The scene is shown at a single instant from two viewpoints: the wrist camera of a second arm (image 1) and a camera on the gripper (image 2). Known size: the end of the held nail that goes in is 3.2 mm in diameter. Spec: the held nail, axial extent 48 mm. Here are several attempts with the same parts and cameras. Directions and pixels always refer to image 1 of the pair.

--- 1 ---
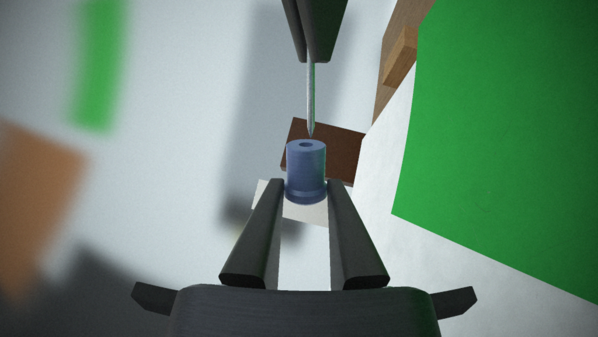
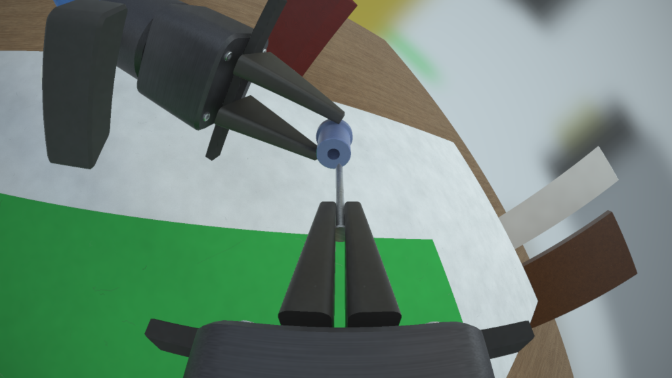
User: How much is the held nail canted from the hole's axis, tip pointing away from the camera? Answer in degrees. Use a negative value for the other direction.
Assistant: -1
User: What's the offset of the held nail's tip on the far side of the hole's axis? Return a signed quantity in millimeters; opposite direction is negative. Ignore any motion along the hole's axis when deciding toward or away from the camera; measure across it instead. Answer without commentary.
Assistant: +4
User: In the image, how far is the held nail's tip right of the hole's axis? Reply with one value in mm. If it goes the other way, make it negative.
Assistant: +2
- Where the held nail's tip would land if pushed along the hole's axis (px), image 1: [310, 141]

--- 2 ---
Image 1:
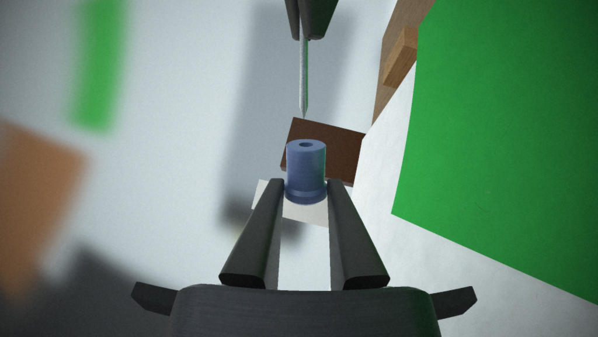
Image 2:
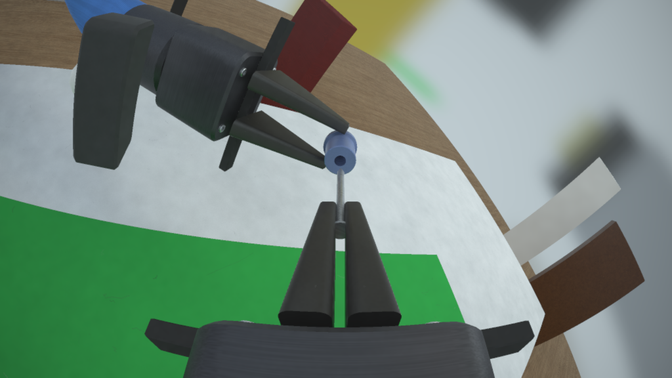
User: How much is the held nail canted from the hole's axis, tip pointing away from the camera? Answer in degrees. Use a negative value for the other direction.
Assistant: 0
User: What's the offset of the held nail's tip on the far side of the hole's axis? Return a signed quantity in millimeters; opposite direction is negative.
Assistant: 0
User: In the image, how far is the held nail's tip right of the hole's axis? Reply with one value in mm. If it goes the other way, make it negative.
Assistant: -1
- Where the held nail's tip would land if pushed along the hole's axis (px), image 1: [303, 144]

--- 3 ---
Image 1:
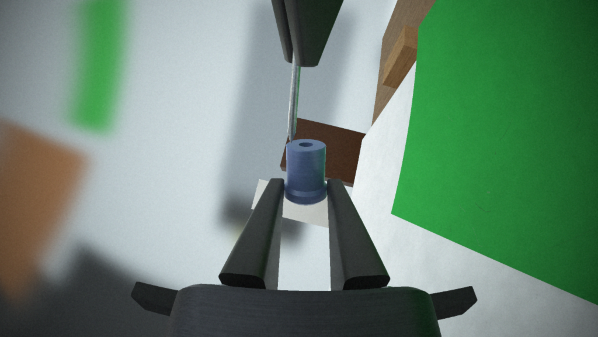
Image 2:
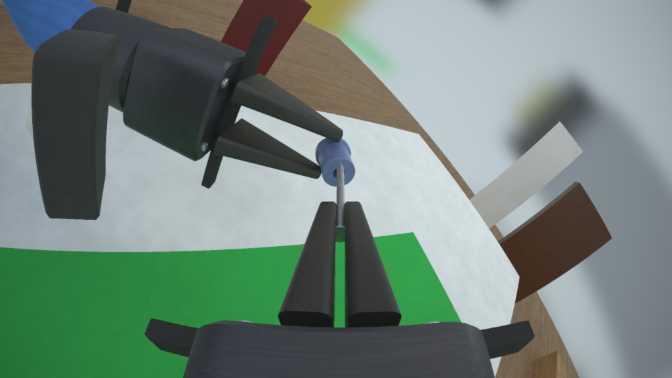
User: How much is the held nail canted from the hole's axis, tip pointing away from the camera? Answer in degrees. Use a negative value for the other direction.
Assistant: +8
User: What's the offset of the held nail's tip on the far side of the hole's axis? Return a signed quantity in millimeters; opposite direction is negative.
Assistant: -2
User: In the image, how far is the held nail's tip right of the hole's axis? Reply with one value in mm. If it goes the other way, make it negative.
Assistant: -6
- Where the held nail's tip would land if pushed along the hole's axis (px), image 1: [290, 146]
